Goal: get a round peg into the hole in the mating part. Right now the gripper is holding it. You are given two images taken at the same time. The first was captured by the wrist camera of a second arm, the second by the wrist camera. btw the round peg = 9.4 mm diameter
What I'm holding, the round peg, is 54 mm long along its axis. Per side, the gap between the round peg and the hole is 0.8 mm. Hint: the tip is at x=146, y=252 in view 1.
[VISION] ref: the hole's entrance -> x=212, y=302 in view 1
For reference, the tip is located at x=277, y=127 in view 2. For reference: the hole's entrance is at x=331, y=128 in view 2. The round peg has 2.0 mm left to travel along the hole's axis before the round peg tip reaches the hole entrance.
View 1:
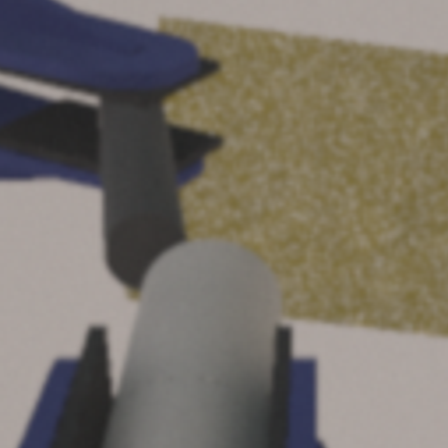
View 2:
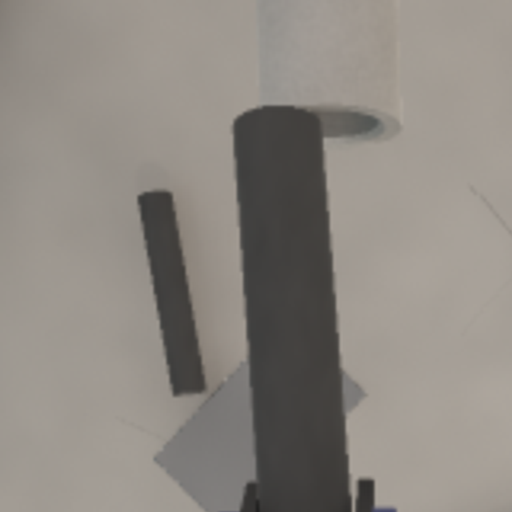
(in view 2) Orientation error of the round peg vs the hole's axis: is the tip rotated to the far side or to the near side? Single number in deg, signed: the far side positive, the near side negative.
9

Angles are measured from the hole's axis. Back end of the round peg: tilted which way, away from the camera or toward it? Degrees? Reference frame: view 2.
Toward the camera, 9°

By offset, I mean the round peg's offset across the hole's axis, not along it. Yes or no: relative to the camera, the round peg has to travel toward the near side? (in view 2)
No

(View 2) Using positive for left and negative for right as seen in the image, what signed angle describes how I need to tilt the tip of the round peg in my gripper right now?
-2°

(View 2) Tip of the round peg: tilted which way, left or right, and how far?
2° to the left

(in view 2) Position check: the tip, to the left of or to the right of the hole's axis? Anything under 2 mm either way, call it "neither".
Left

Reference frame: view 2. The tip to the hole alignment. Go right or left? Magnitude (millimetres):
5.8 mm right
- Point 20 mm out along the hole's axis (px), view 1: x=223, y=223
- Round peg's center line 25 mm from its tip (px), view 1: x=138, y=173
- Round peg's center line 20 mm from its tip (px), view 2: x=291, y=311
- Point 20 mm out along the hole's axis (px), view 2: x=336, y=309
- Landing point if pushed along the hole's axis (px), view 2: x=276, y=107
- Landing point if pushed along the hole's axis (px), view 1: x=144, y=261

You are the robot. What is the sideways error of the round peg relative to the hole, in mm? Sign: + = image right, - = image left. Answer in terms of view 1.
-8.1 mm

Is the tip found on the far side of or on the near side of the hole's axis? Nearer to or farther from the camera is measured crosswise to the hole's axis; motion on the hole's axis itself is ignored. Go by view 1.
Near side
